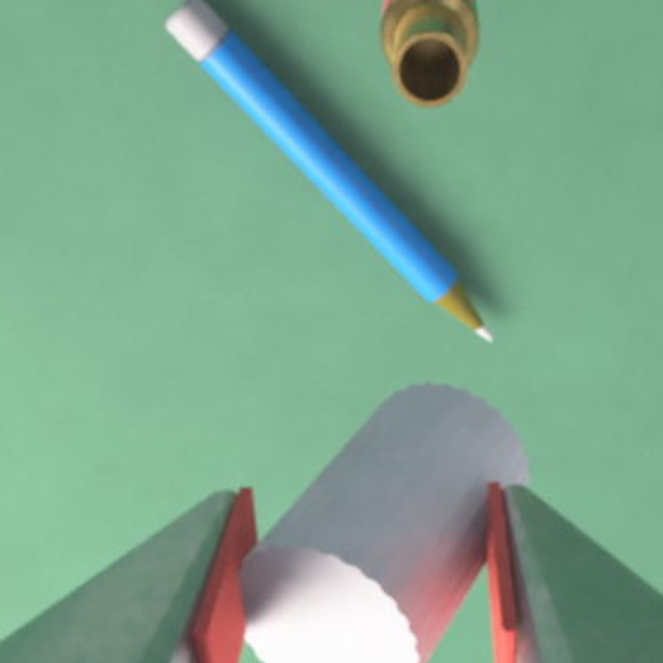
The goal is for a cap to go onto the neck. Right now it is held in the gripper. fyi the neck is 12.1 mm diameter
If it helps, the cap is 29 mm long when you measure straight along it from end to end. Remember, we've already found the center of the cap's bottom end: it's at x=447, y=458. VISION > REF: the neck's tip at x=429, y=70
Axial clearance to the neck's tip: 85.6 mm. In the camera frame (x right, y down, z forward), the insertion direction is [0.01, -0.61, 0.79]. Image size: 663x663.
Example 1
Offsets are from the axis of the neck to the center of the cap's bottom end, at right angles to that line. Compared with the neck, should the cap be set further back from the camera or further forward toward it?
Further forward
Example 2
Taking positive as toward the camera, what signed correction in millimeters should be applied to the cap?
+15.0 mm
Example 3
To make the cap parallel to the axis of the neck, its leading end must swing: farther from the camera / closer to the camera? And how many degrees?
2° closer
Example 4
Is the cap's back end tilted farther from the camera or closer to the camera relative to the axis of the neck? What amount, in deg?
2° closer
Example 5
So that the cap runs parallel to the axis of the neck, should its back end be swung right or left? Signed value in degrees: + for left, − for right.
-23
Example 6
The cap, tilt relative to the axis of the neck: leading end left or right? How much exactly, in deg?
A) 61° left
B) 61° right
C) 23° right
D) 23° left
C
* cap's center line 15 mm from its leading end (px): x=388, y=539
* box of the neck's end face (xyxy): [392, 31, 467, 108]
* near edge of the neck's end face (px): x=429, y=30
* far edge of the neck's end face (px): x=430, y=108
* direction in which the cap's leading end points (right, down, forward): [0.40, -0.54, 0.74]
